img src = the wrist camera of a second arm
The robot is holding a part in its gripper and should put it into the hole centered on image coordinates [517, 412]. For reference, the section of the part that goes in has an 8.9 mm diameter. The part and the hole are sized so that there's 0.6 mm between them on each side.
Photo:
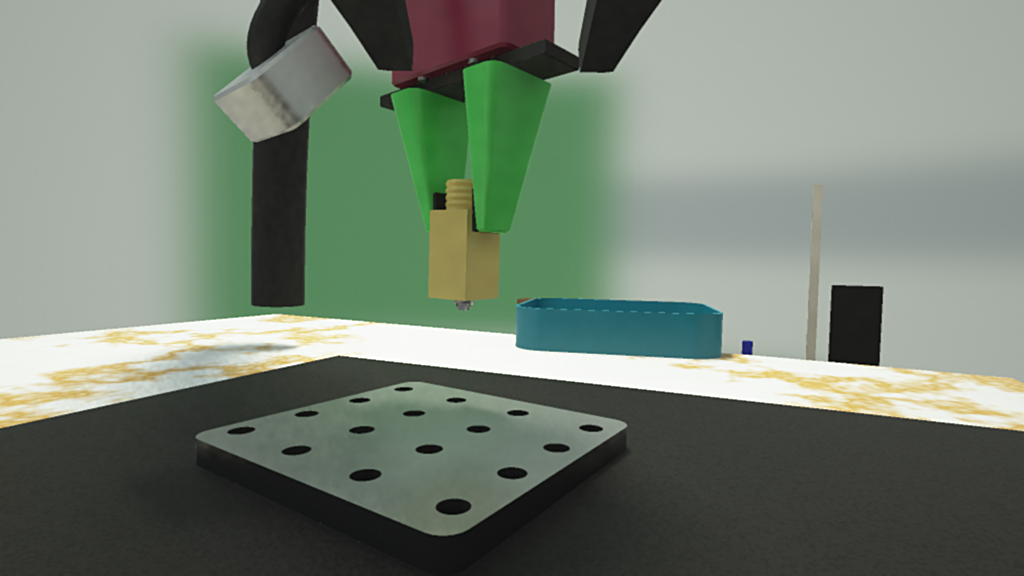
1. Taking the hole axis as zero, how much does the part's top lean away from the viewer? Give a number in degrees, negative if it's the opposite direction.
-1

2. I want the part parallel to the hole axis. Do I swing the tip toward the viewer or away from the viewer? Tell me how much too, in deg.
toward, 1°

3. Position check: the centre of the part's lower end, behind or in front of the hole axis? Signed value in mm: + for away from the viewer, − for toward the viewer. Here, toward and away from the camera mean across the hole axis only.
7.9

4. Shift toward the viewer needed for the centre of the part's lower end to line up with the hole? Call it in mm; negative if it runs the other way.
7.9
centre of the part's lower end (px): (463, 309)
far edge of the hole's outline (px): (517, 409)
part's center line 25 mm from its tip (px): (464, 256)
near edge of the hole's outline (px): (518, 416)
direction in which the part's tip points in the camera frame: [-0.03, 1.00, 0.07]
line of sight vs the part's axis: 84°

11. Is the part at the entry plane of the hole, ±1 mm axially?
no
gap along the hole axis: 46.9 mm
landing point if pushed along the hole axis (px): (462, 407)
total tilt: 1°
